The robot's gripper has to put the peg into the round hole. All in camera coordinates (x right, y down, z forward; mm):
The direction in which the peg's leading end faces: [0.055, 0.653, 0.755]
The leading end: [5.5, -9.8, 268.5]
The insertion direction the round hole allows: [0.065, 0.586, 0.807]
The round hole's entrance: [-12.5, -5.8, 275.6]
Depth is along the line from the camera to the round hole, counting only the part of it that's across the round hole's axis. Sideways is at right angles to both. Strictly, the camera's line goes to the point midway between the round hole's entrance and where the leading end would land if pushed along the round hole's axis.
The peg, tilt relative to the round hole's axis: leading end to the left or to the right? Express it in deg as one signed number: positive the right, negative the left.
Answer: -1.1

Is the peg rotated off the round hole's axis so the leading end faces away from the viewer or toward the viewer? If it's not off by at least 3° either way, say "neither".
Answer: Toward

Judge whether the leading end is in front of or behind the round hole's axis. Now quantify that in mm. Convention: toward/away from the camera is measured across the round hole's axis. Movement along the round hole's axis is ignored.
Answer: 2.8 mm in front

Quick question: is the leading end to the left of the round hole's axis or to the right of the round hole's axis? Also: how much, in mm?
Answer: 18.3 mm right
